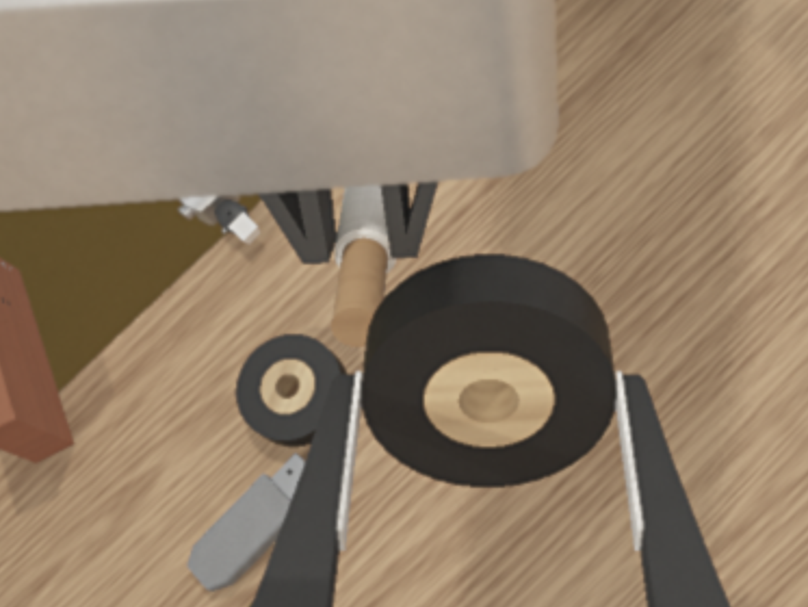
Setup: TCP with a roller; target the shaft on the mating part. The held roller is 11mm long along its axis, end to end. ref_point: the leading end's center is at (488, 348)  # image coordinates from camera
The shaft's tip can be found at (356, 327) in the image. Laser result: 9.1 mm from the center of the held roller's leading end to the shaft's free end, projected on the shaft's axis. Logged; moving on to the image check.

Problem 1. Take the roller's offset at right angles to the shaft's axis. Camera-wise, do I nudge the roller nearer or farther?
farther

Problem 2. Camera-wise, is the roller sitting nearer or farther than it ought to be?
nearer
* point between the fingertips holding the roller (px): (488, 382)
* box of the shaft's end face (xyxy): [330, 307, 381, 346]
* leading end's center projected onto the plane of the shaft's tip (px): (487, 311)

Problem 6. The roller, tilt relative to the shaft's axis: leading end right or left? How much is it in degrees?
left, 1°
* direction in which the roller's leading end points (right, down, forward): [-0.01, -0.65, 0.76]
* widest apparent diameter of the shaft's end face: 50 px
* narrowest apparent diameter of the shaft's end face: 39 px
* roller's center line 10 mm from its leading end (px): (488, 394)

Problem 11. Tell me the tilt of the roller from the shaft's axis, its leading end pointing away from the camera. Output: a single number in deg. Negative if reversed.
-2
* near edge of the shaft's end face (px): (356, 307)
